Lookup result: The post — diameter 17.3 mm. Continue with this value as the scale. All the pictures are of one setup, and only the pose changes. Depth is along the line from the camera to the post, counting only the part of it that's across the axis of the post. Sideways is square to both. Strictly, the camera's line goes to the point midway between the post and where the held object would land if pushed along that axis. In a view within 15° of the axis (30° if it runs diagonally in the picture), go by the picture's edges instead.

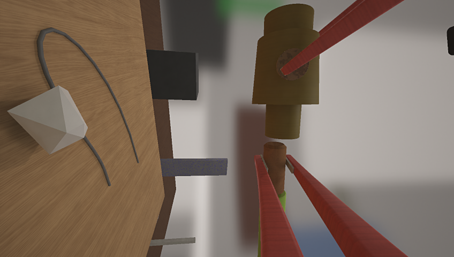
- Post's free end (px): (275, 143)

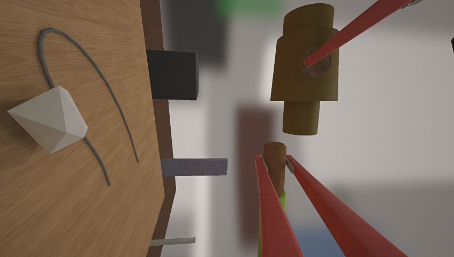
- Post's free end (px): (275, 143)

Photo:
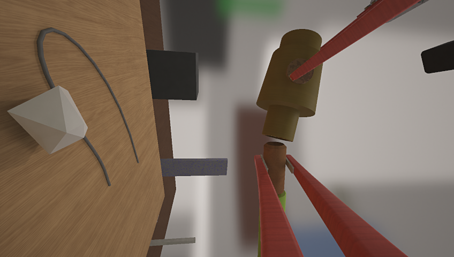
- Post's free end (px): (275, 143)

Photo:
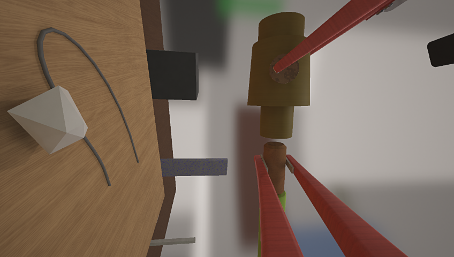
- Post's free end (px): (275, 143)

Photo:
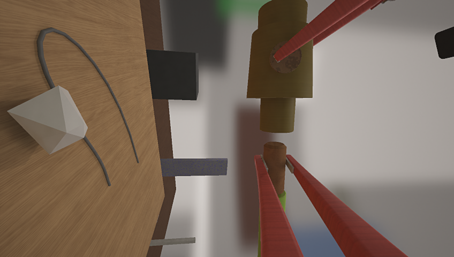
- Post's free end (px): (275, 143)

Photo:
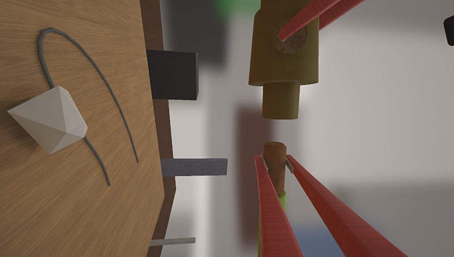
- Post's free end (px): (275, 143)

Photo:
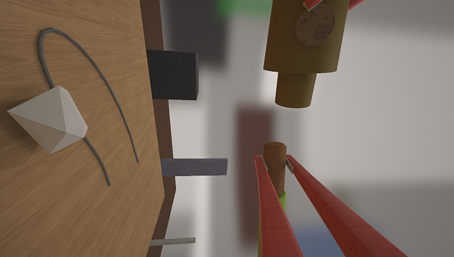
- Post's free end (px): (275, 143)
